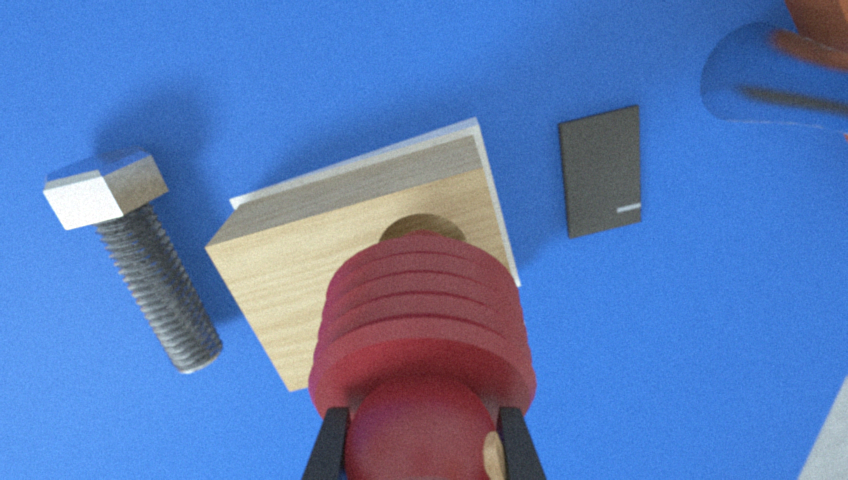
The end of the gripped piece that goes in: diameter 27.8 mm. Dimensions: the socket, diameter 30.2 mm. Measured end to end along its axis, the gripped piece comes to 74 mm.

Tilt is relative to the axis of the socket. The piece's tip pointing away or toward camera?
toward
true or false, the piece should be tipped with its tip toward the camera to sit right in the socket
false
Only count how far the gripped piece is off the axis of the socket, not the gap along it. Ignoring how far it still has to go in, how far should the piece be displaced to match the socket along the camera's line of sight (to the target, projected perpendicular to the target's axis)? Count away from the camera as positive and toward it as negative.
+4.8 mm
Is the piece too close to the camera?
Yes.
